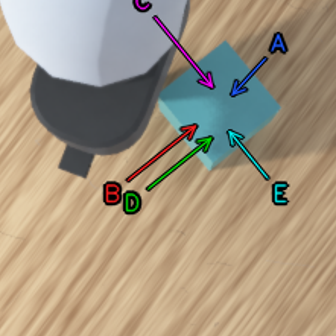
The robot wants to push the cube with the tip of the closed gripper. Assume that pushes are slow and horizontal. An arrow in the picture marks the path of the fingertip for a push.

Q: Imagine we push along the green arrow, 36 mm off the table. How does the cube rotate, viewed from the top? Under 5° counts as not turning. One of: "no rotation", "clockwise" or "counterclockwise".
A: counterclockwise
